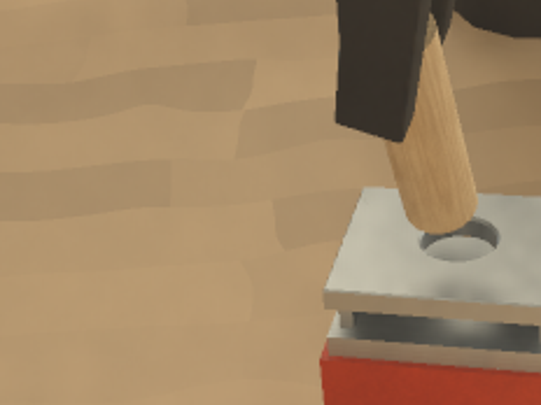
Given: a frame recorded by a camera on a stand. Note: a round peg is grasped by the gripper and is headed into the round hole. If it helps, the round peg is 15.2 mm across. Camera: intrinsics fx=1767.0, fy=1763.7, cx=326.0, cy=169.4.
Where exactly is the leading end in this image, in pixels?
(441, 204)
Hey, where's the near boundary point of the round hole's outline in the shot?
(460, 259)
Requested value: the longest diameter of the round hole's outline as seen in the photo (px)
76 px
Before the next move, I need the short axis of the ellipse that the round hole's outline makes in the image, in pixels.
42 px
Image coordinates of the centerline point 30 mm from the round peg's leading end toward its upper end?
(415, 110)
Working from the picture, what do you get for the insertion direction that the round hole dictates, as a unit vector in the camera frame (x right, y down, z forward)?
[0.08, 0.85, 0.53]
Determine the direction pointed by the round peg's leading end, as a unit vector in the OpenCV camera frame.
[0.21, 0.62, 0.76]
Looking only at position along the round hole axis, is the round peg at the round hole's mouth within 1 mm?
No
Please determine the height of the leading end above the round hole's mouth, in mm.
13.9 mm
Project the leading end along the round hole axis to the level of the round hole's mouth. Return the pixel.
(444, 259)
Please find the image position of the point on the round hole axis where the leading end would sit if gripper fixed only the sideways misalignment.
(456, 183)
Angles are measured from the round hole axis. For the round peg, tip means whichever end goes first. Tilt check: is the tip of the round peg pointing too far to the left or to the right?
right
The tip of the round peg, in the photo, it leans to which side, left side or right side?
right
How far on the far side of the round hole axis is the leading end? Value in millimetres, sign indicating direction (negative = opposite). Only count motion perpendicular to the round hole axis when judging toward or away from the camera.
-7.7
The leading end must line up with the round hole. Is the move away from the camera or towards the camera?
Away
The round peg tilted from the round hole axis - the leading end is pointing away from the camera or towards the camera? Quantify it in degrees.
Away, 19 degrees
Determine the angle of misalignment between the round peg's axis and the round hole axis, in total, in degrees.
20 degrees
